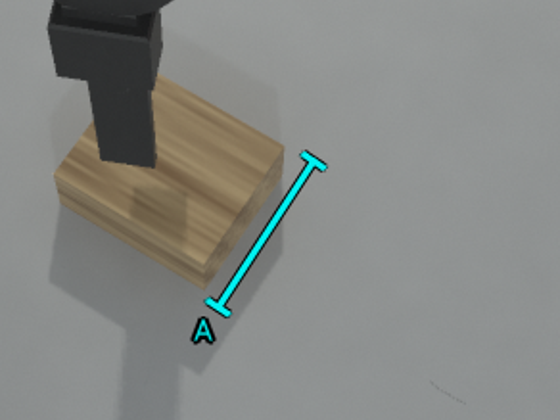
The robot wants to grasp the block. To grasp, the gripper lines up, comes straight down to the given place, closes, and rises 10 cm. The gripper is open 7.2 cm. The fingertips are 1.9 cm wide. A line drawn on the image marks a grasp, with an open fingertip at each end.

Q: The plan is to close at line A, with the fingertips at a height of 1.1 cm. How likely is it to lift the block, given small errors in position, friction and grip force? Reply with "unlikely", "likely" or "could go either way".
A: unlikely
